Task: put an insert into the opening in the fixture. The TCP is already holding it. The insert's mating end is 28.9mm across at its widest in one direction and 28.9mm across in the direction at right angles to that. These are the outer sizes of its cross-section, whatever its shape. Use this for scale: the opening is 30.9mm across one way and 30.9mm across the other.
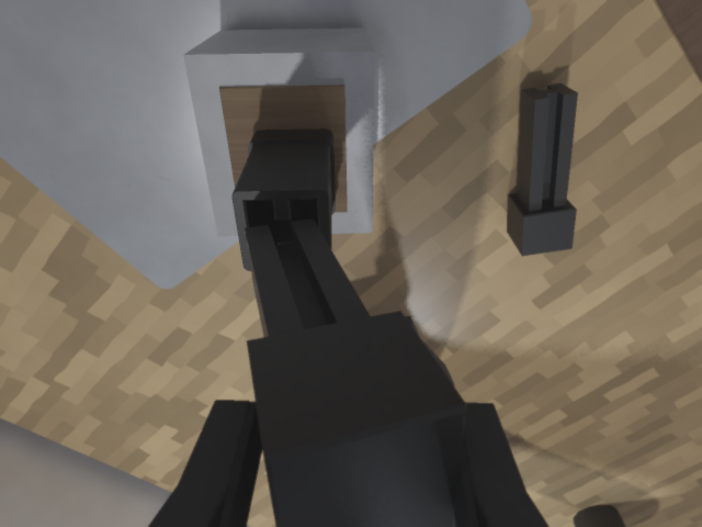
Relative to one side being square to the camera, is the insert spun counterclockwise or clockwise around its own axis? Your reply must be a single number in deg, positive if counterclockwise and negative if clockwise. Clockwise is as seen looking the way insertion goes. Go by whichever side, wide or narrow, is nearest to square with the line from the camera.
-12
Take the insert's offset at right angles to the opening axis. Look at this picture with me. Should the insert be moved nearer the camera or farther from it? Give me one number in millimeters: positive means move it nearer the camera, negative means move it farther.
+4.2 mm
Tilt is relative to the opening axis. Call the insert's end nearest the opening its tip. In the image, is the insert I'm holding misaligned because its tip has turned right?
No
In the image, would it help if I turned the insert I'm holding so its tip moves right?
Yes
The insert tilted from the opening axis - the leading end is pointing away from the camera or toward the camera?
Away
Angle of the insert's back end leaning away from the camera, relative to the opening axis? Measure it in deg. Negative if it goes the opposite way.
-9
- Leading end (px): (282, 253)
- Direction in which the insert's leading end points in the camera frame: [-0.28, -0.43, 0.86]
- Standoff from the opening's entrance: 11.1 mm
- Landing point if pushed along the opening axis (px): (285, 241)
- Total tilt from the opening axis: 16°
